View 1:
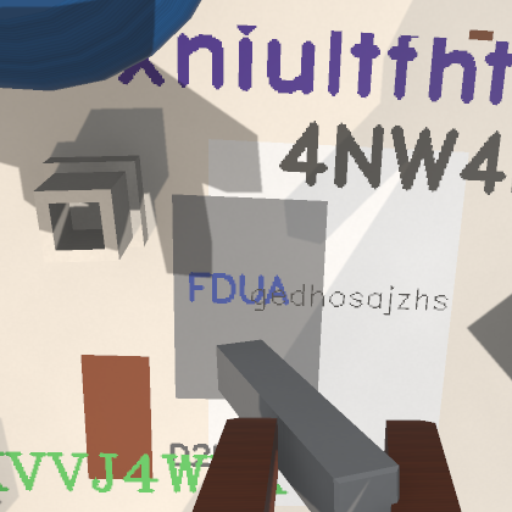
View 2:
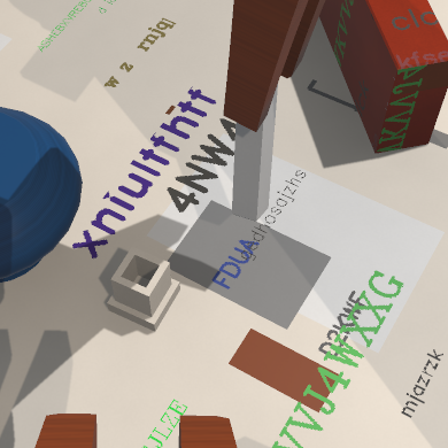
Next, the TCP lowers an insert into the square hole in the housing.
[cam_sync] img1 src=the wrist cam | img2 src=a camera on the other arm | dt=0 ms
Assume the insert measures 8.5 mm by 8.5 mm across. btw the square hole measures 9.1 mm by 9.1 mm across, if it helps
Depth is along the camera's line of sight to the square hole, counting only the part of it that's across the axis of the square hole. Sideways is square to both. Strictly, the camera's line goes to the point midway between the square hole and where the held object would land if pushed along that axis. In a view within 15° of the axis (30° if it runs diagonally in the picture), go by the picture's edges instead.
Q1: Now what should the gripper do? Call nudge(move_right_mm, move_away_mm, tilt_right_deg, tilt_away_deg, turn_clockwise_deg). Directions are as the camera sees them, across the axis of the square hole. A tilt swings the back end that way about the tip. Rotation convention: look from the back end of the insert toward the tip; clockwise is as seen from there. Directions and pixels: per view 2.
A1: nudge(-35.0, -13.7, -2, -21, -2)

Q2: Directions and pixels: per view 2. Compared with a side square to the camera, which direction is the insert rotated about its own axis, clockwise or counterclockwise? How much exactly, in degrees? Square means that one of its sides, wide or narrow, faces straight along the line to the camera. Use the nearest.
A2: 24° clockwise
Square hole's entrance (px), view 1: x=77, y=226
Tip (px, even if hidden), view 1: x=239, y=363
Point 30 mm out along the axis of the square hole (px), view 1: x=27, y=286
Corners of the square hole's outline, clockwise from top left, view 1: x=48, y=203, x=99, y=202, x=105, y=249, x=55, y=250
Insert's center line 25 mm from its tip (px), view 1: x=280, y=409
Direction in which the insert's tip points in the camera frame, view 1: [-0.40, -0.20, 0.90]
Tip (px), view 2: x=250, y=212
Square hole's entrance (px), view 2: x=140, y=271
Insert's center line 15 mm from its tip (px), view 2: x=252, y=170
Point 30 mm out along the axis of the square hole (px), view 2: x=132, y=216
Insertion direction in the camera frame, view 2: [0.04, 0.51, 0.86]
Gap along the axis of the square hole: 10.5 mm
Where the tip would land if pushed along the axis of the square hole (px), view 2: x=248, y=230
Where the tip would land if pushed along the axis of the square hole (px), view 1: x=242, y=339
